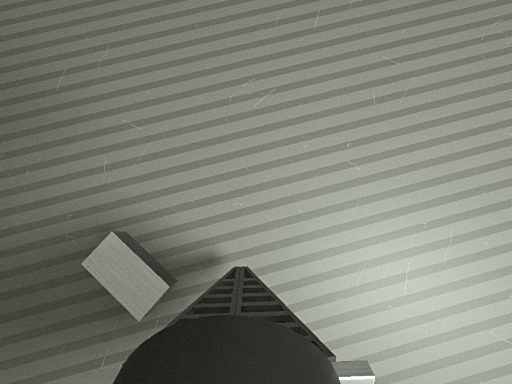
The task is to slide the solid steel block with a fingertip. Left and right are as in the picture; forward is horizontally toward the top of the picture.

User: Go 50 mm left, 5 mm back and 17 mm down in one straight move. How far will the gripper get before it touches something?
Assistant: About 41 mm
